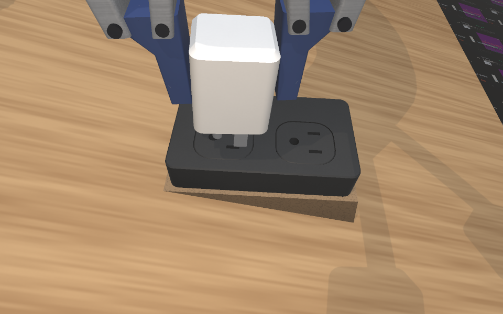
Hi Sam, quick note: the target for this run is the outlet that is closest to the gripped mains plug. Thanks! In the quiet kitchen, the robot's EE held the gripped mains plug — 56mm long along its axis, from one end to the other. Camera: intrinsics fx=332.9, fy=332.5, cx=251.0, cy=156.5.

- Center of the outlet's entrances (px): (224, 137)
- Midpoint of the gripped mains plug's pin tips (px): (229, 136)
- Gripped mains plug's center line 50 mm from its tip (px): (234, 47)
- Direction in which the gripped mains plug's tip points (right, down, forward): [-0.09, 0.63, 0.77]
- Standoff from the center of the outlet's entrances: 10.7 mm
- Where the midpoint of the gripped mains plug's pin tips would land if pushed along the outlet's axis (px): (229, 149)
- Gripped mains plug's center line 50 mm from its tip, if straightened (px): (226, 50)

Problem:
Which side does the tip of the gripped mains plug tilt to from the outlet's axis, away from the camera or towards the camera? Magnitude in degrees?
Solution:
Towards, 2°

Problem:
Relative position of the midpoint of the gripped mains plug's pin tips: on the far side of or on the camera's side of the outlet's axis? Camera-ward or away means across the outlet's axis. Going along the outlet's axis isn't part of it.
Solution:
Camera's side

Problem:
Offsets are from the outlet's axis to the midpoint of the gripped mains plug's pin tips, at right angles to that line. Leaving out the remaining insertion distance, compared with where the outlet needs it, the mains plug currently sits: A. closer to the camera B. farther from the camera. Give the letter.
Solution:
A

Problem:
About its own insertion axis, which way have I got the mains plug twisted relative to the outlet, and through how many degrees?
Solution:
Counterclockwise, through 6 degrees.

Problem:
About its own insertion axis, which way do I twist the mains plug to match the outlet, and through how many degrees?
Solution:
Clockwise, through 6 degrees.

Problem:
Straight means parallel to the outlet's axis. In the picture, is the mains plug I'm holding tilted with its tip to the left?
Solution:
Yes

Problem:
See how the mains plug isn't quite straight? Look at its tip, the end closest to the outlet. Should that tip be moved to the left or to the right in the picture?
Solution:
Right
